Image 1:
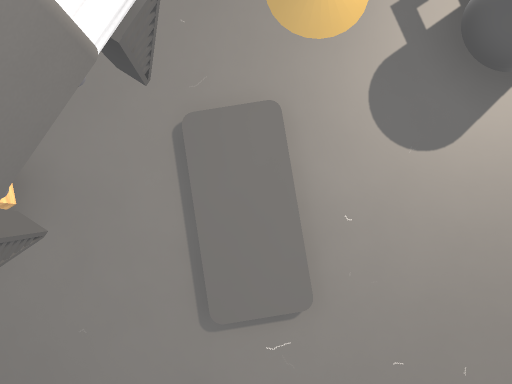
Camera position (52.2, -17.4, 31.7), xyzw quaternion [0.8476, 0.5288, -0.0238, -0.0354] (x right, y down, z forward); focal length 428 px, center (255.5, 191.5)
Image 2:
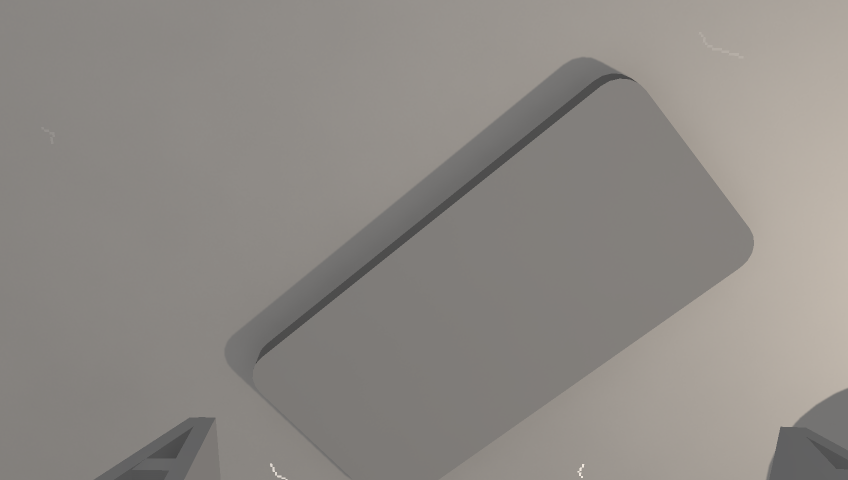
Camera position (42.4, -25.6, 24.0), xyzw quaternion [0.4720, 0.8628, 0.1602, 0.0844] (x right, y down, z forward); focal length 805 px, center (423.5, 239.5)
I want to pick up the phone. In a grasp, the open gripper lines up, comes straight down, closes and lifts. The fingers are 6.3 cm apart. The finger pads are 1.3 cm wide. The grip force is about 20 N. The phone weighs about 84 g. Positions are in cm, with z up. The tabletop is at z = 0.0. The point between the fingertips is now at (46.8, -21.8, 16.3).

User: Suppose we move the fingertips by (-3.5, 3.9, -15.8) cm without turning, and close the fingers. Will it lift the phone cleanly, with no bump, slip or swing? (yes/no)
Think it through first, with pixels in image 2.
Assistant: Open fingertips: (519, 109) and (732, 113)
Their height above the table: 0.6 cm
Way in: clear.
The fingers overlap it by 0.4 cm from their tips.
They meet a corner or a slope.
That's too steep for friction to hold.
Answer: no

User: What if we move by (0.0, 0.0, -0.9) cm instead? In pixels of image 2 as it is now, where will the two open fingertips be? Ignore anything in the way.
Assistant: (234, 419) and (738, 427)

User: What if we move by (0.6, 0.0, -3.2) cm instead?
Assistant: (248, 366) and (657, 373)

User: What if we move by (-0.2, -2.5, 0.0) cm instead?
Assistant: (21, 349) and (608, 360)

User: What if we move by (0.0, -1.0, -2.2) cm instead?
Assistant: (194, 335) and (652, 344)
